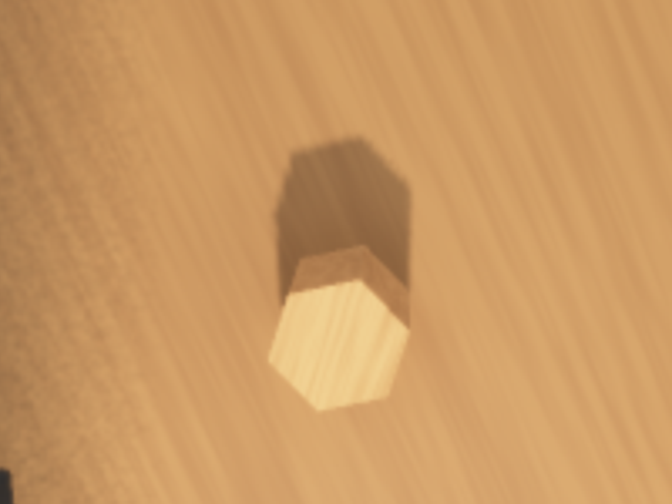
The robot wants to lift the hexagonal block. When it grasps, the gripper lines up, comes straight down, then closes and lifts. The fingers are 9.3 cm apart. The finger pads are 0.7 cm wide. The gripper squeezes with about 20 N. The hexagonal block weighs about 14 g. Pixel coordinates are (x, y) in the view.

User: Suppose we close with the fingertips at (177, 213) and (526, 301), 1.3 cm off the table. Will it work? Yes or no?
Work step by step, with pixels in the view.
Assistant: Way in: clear.
The fingers overlap it by 1.5 cm from their tips.
They only catch its edge, so the first finger pushes it aside.
Answer: No
